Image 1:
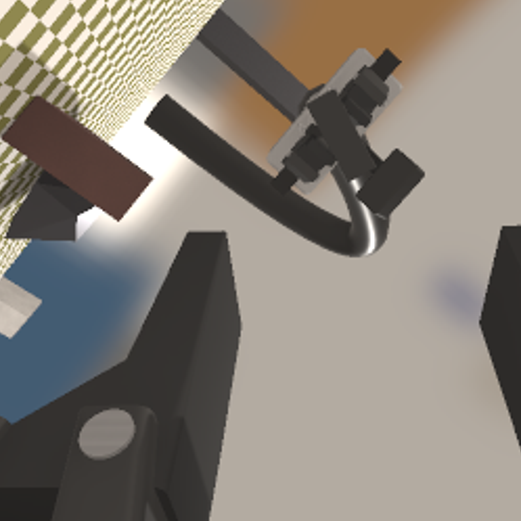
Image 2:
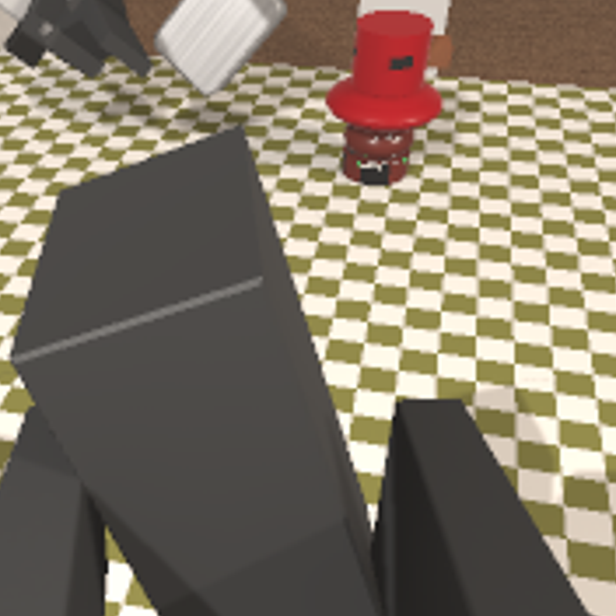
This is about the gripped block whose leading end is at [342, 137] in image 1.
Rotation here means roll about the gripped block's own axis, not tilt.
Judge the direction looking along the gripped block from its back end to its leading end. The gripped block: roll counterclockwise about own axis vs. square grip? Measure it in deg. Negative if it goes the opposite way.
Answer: 19
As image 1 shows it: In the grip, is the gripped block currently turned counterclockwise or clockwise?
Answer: clockwise
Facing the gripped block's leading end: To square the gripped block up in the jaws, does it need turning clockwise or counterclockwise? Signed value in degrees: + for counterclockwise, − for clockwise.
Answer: 19
